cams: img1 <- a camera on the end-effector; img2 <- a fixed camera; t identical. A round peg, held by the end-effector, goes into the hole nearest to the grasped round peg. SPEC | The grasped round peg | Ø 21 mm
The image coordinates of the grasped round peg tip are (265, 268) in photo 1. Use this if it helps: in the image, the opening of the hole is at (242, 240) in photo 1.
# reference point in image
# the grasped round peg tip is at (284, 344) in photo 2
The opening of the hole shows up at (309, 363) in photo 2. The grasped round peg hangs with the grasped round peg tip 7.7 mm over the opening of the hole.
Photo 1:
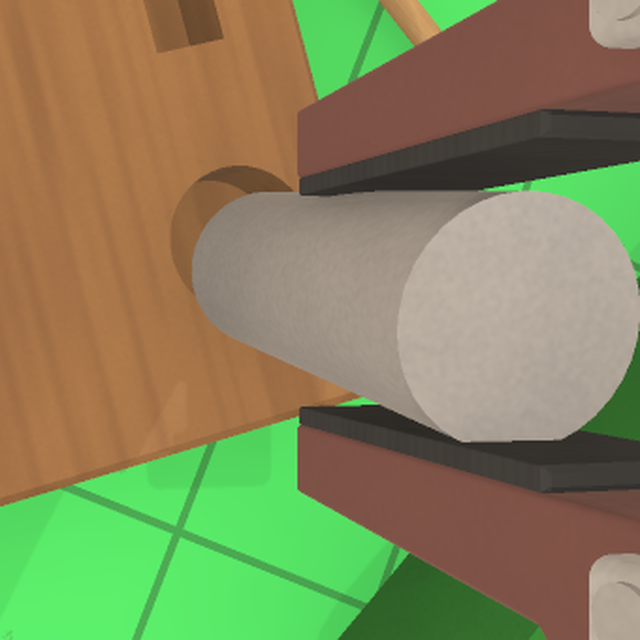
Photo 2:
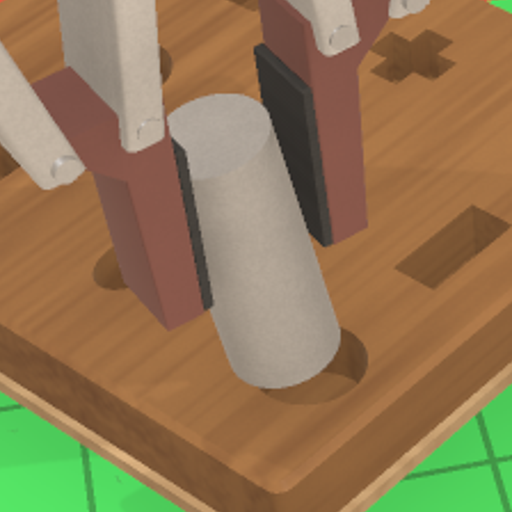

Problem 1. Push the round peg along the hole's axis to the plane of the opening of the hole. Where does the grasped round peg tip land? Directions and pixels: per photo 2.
(288, 374)
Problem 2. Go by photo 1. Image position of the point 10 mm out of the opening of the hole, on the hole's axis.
(270, 232)
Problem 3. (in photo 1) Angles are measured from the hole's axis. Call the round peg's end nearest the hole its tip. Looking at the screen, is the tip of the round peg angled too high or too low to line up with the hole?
Too high
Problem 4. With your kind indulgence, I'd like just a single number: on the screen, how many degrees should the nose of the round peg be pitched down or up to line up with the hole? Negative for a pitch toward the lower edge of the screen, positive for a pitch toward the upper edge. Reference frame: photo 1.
-9°
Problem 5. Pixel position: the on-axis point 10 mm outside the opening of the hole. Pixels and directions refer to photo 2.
(304, 323)
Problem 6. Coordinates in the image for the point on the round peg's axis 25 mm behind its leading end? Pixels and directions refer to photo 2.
(251, 250)
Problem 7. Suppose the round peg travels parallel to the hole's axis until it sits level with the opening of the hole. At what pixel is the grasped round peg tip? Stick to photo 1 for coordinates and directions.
(244, 272)
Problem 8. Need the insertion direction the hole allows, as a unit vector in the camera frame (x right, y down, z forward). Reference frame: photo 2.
[0.05, 0.79, 0.61]
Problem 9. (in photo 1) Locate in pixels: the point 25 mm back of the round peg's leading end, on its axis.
(352, 287)
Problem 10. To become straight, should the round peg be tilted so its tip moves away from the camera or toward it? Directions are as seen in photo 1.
It should be tilted so its tip moves toward the camera.
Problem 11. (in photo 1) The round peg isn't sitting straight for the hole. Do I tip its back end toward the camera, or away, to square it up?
Away
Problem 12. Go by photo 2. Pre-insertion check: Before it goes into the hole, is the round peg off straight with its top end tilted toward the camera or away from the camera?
Its top end is tilted 3° toward the camera.
